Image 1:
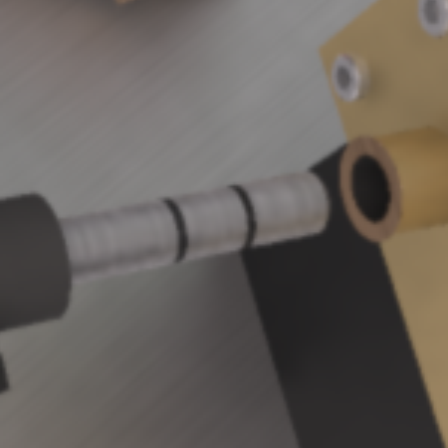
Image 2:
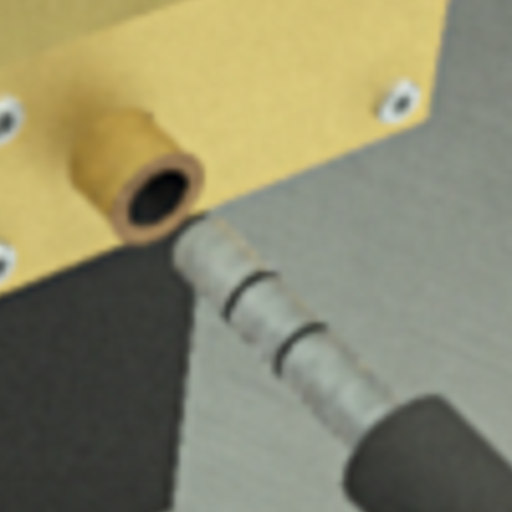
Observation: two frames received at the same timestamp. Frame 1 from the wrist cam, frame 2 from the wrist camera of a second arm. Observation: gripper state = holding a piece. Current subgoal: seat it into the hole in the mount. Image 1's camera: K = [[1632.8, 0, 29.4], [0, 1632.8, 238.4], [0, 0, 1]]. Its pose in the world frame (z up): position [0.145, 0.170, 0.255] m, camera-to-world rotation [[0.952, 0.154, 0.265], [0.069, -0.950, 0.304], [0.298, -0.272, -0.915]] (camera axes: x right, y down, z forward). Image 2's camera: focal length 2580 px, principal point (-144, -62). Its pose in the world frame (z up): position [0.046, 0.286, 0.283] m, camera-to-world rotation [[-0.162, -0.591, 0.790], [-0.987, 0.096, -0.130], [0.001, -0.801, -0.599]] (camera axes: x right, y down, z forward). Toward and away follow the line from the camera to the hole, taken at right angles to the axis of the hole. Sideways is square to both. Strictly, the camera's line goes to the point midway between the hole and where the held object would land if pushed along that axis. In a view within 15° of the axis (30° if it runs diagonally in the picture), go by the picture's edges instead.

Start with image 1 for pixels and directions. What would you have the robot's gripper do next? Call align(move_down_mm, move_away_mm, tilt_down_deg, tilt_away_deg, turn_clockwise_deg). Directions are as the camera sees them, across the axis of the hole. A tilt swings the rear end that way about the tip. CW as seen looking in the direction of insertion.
align(-0.1, -0.3, 0, 0, 0)
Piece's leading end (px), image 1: (317, 200)
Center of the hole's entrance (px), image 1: (370, 188)
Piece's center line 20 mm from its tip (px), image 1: (139, 236)
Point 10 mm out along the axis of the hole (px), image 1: (285, 205)
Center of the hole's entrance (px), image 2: (157, 198)
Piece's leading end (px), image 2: (194, 238)
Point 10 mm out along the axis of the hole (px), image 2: (219, 261)
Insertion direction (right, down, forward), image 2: [-0.49, -0.52, 0.70]
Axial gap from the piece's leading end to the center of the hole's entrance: 6 mm
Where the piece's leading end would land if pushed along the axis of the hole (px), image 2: (158, 200)
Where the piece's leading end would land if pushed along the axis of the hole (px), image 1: (368, 190)
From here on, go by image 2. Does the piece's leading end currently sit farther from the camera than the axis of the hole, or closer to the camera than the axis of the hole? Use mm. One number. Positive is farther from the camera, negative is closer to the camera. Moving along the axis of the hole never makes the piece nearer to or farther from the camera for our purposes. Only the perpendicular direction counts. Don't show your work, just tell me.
0
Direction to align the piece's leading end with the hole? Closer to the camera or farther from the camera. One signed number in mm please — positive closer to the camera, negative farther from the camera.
0
